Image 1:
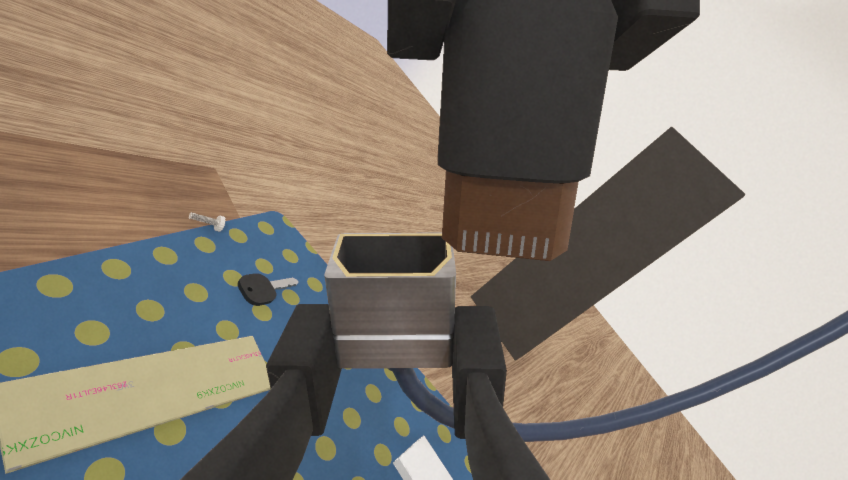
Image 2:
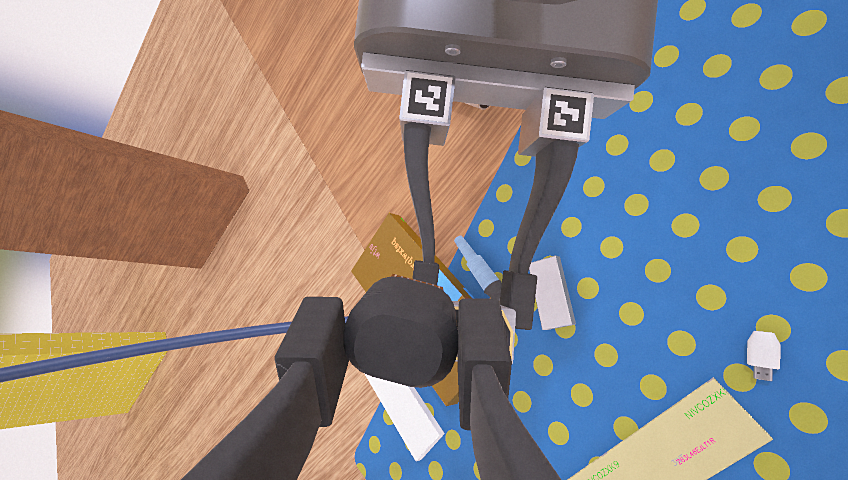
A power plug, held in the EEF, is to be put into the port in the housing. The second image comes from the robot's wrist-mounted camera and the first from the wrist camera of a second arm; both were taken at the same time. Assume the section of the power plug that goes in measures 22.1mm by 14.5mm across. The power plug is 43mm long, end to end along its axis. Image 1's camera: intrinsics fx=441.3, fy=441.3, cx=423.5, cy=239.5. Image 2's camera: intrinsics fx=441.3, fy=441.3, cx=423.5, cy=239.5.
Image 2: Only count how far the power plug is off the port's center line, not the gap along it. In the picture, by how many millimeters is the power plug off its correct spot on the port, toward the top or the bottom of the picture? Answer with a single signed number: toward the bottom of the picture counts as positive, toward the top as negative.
-10.4 mm
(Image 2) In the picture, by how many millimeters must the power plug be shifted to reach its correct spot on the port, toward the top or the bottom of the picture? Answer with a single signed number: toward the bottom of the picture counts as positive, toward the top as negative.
+10.4 mm
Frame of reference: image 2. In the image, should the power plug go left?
No
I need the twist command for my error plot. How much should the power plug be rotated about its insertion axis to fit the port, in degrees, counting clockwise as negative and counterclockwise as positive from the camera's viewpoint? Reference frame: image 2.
10°
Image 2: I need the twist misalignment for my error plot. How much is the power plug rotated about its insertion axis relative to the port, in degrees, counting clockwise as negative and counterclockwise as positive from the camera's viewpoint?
-10°
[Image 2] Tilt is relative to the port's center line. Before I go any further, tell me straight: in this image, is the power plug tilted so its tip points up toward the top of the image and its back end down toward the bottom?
Yes
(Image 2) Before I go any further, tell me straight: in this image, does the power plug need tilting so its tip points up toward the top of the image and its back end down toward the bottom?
No
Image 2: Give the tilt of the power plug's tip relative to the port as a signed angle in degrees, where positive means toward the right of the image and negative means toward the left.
+4°
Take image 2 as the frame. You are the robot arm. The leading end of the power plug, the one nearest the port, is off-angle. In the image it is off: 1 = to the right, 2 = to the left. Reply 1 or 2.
1
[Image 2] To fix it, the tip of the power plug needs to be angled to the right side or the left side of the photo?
It needs to be angled to the left side.
